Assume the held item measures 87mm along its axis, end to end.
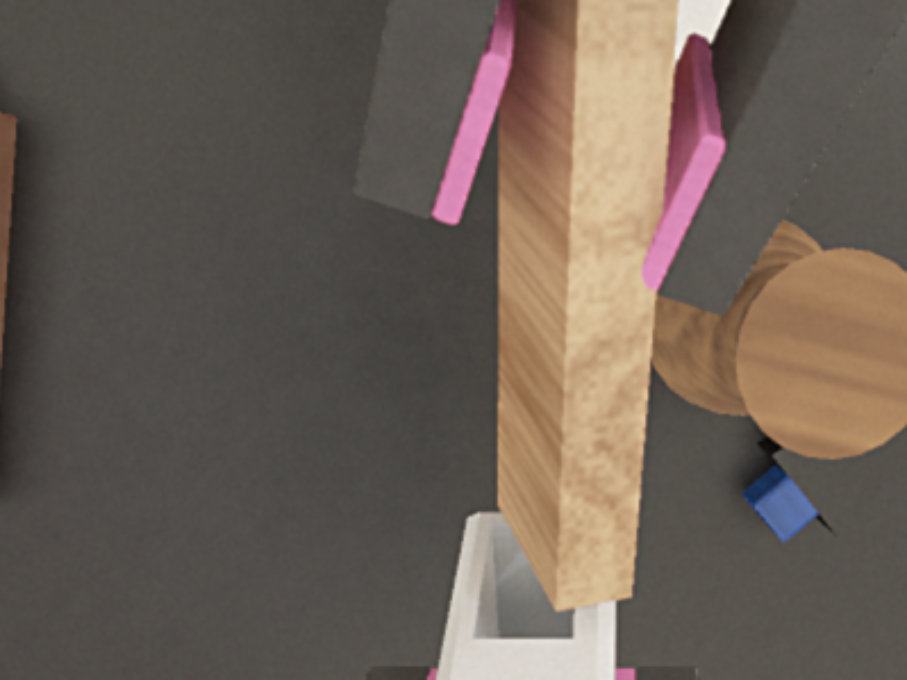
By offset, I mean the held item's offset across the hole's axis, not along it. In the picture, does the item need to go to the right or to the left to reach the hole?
It needs to go to the left.

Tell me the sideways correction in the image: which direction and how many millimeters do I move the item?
Left, 3.9 mm

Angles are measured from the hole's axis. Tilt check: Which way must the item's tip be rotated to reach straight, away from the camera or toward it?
The tip must be rotated 2° toward the camera.

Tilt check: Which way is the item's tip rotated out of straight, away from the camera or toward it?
The tip is rotated 2° away from the camera.

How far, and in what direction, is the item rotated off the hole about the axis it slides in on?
21 degrees counterclockwise

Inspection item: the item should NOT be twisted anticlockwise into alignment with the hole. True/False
True

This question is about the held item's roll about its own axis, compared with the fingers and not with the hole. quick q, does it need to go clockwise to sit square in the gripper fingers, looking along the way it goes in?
yes

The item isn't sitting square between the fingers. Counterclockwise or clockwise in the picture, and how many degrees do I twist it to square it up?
Clockwise, 17°

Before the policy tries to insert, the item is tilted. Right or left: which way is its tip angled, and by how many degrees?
Left, 3 degrees

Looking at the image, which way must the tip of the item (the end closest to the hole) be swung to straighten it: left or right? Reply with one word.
right

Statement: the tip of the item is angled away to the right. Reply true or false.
false
